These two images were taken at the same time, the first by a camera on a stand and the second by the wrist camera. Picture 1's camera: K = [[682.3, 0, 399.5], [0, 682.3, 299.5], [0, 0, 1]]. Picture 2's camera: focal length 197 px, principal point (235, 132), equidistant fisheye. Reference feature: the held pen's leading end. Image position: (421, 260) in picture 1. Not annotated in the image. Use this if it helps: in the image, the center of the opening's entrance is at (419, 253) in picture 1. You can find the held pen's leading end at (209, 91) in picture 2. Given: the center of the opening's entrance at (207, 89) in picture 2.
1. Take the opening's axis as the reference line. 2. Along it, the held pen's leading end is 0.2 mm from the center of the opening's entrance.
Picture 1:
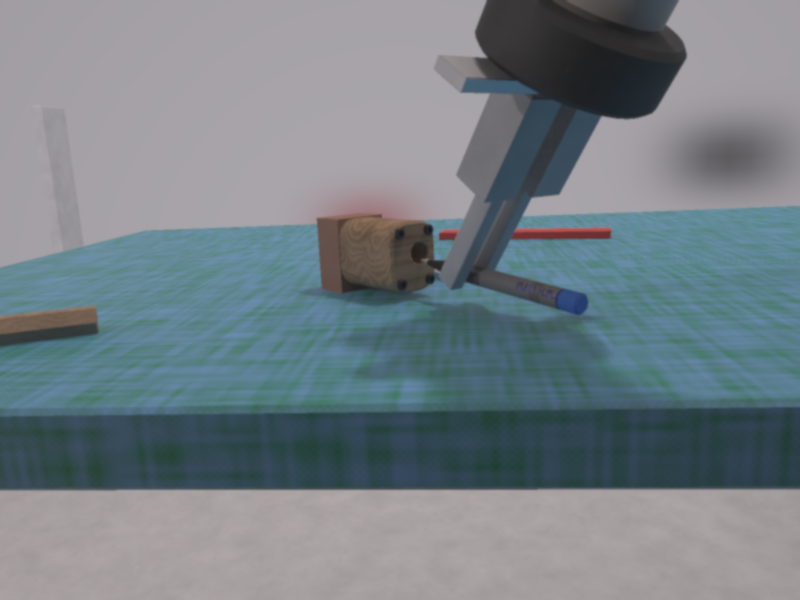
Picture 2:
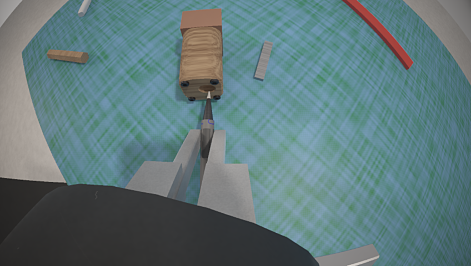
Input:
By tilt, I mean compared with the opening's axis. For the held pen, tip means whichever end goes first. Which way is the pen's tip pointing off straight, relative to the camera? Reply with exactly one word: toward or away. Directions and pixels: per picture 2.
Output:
toward
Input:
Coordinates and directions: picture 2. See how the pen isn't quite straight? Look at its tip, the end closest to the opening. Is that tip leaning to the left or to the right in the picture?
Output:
Right
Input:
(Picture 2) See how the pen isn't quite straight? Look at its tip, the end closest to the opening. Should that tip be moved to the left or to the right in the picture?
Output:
Left
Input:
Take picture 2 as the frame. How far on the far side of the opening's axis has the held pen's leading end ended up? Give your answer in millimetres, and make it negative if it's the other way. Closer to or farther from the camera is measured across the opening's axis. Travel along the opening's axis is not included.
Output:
4
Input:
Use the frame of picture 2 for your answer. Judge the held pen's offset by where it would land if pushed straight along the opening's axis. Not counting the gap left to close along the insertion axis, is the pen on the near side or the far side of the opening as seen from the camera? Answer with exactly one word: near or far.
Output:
far
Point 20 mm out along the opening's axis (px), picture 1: (445, 256)
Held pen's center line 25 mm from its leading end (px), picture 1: (452, 268)
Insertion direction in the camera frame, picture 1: [-0.65, -0.13, 0.75]
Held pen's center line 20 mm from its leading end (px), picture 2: (208, 117)
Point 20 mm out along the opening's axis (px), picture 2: (207, 114)
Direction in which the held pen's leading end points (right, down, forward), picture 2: [0.01, -0.99, 0.15]
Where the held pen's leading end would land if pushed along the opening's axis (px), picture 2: (209, 91)
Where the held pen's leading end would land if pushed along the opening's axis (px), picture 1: (421, 260)
